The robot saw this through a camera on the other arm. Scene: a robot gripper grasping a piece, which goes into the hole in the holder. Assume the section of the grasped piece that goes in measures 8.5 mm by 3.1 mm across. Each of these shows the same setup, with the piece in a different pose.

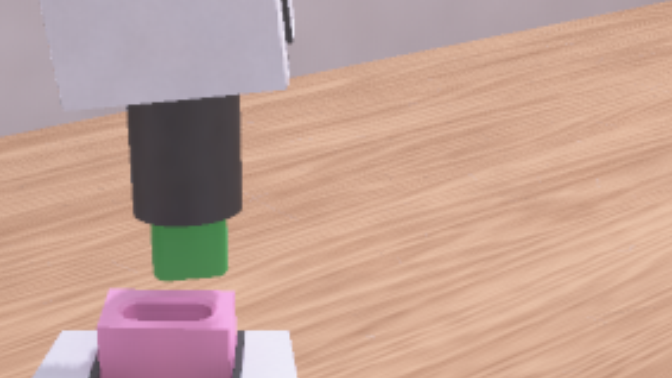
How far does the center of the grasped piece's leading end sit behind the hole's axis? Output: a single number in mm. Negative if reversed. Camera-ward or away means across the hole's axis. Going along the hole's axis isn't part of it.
8
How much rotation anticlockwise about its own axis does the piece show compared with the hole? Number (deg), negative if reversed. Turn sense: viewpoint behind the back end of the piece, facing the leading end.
12
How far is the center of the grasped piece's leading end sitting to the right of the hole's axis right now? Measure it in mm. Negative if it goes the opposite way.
3
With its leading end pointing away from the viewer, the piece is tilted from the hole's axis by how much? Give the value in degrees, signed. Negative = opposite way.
1
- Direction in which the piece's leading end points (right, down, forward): [0.02, 0.89, 0.45]

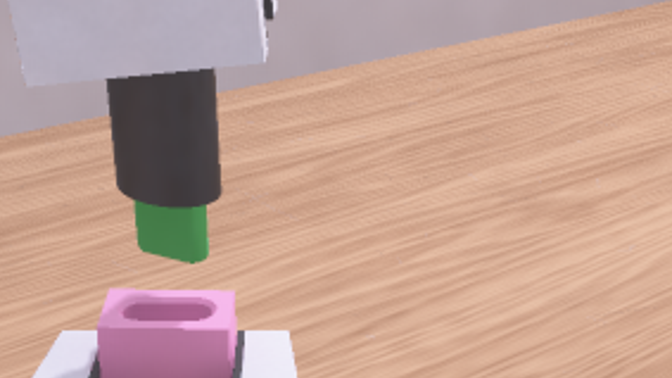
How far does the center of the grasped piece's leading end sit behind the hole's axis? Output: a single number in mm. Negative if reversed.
4
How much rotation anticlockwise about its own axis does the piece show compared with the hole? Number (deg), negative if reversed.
-24
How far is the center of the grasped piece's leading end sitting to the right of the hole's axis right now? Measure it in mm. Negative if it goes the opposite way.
1
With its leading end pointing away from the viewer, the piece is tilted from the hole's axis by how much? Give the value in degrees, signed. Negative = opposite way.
5
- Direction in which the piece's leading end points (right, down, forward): [0.03, 0.86, 0.51]

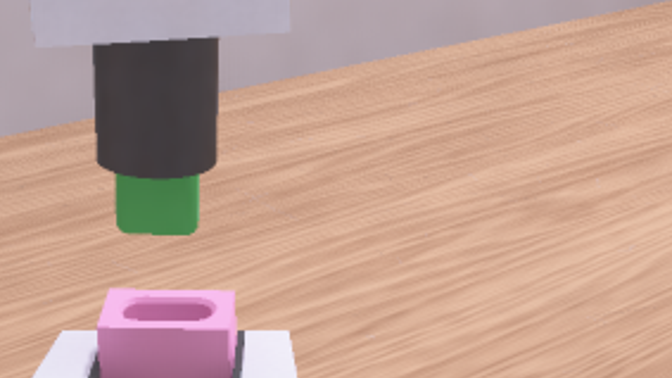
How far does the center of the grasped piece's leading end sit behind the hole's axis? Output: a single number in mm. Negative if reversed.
-1
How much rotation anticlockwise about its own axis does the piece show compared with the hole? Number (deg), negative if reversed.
3
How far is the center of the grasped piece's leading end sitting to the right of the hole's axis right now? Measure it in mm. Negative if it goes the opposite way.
-1
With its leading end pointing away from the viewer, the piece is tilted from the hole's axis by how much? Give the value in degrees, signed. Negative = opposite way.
5
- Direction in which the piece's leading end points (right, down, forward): [-0.03, 0.86, 0.51]

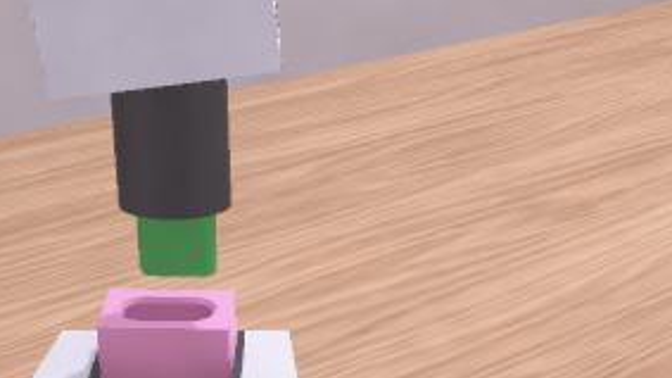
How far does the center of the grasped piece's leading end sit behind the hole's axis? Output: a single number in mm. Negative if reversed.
3
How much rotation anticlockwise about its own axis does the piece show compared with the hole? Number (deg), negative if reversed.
-1
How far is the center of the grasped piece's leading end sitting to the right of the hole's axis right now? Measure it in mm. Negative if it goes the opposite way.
1
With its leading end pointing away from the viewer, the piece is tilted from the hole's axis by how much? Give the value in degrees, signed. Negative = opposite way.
0
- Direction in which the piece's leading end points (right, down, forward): [0.02, 0.90, 0.43]

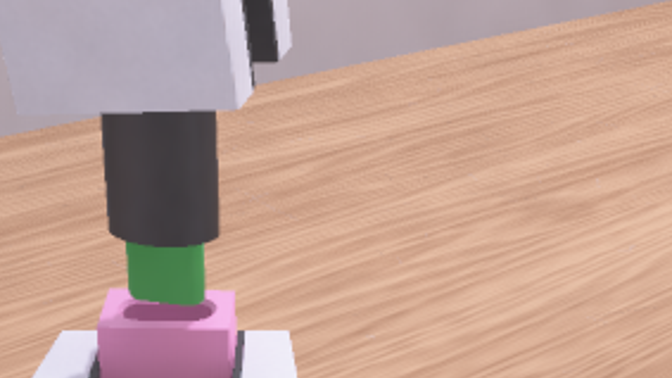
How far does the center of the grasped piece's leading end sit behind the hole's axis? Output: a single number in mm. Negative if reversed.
0
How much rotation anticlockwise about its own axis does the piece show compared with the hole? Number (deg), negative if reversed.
-12
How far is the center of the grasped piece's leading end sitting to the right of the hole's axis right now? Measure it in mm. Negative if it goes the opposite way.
0
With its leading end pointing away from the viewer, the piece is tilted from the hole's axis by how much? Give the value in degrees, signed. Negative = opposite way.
0
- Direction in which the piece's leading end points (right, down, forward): [0.02, 0.90, 0.43]

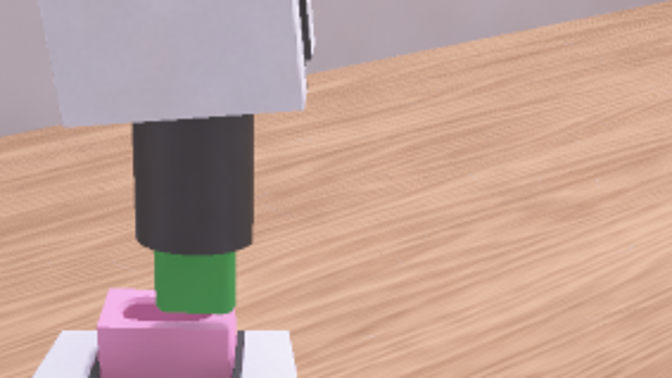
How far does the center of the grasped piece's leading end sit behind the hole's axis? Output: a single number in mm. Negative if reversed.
-3
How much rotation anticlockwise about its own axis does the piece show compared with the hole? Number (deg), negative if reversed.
-1
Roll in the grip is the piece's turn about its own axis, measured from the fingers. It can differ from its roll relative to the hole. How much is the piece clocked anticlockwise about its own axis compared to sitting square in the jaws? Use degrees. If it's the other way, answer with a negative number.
0
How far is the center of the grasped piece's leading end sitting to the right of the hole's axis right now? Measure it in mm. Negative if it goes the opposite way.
3
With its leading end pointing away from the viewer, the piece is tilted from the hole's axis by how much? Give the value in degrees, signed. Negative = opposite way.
-1
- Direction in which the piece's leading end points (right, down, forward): [0.00, 0.91, 0.42]

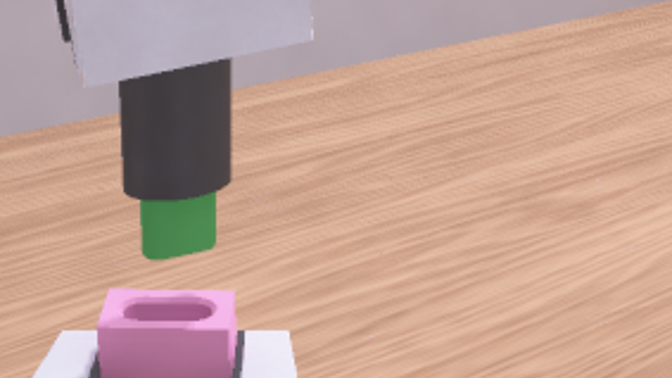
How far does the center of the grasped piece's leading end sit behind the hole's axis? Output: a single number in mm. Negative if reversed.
4
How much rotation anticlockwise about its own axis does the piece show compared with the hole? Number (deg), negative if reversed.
30
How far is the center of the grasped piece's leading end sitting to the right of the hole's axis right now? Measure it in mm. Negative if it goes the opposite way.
2
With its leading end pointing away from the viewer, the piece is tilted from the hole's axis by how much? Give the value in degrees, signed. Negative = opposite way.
1
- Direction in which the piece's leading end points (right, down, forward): [-0.01, 0.89, 0.45]

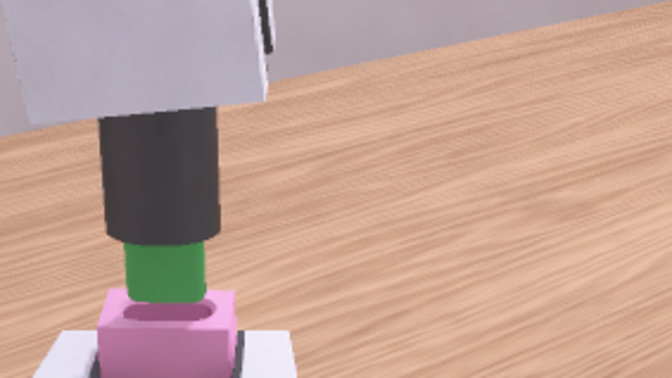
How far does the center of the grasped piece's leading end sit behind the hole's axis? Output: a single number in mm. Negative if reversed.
0
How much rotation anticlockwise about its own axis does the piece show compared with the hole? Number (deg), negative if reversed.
0
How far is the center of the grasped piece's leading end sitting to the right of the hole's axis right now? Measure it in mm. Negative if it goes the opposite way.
0
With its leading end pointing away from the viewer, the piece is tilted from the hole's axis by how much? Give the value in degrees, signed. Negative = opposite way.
0
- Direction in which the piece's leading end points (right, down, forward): [0.02, 0.90, 0.43]
